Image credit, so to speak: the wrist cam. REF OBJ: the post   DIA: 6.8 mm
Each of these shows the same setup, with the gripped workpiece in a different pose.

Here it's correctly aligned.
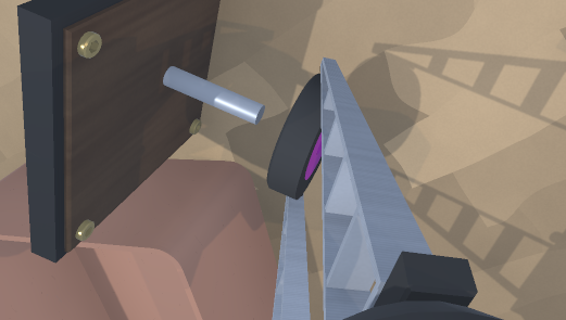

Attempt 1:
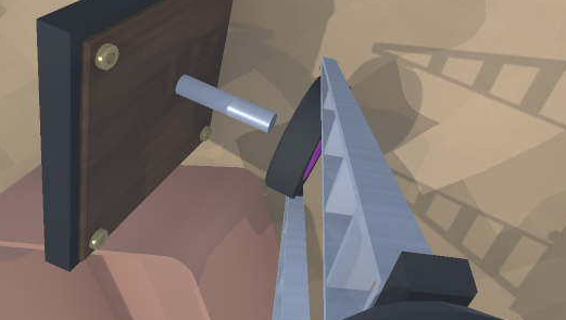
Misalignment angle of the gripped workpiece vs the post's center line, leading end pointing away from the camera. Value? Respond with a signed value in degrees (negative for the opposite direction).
-3

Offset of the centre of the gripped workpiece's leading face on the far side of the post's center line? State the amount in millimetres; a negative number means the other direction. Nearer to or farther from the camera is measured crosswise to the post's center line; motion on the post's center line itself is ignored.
-0.9

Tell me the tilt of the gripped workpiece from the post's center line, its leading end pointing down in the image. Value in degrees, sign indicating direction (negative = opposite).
-3
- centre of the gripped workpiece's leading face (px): (295, 128)
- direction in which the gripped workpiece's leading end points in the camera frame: [-0.89, -0.45, -0.01]

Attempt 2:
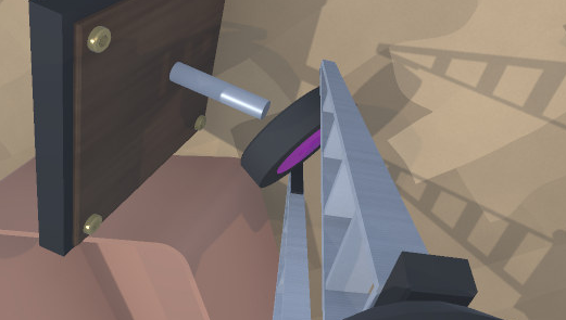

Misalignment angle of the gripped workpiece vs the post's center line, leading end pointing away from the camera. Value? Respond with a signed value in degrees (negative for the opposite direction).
2

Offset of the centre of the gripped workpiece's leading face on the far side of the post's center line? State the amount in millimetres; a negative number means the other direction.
-1.2

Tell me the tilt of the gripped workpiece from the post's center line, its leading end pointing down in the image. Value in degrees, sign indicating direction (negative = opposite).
-25
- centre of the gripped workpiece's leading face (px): (289, 123)
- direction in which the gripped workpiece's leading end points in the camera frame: [-0.66, -0.74, 0.10]
